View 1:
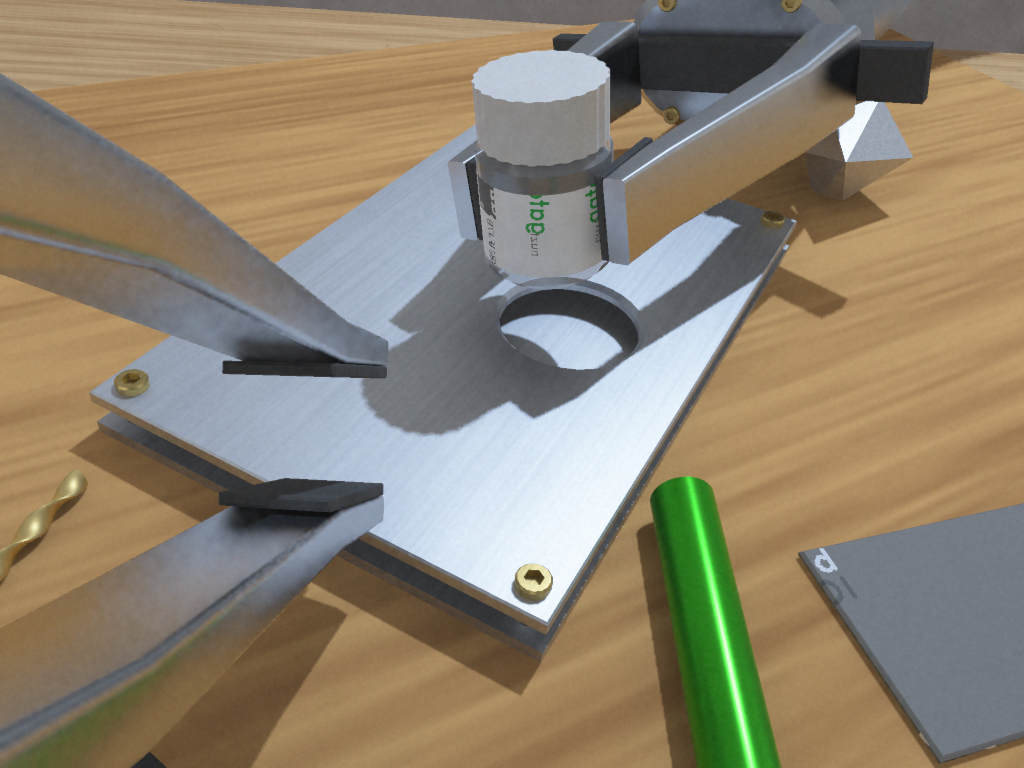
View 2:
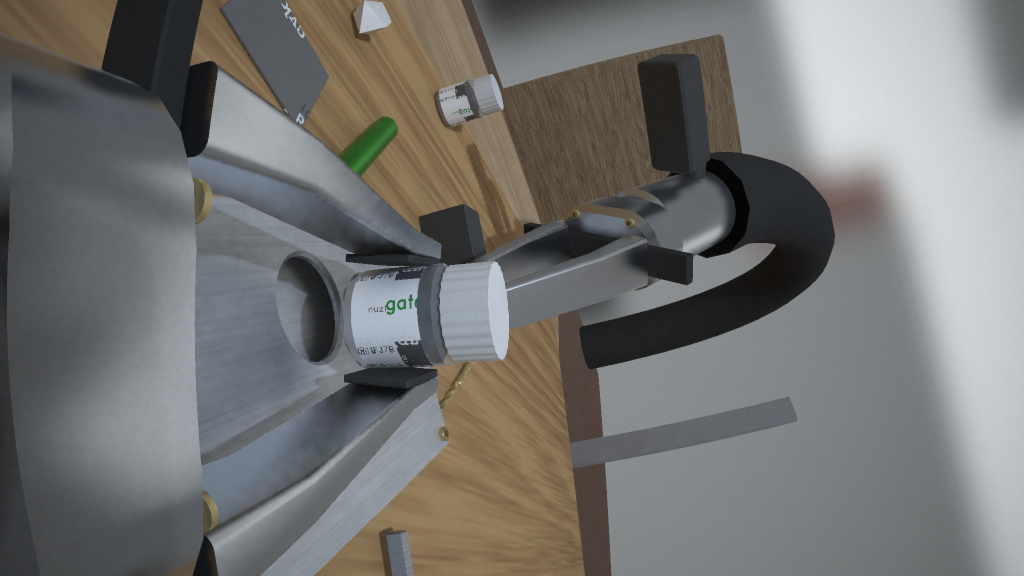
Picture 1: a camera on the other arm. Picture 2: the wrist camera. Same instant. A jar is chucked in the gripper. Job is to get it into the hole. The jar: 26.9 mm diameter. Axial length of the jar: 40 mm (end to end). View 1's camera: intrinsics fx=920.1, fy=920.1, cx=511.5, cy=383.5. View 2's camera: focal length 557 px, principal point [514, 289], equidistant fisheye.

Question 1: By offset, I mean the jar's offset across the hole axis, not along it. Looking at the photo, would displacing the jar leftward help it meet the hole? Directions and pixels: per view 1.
No
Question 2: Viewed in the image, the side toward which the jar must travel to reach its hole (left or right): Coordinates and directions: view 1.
Right
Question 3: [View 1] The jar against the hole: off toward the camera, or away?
away
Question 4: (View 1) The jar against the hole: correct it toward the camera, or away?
toward the camera
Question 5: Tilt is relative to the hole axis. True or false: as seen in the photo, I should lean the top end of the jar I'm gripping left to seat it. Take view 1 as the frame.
False
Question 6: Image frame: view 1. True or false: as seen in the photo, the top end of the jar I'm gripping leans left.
True
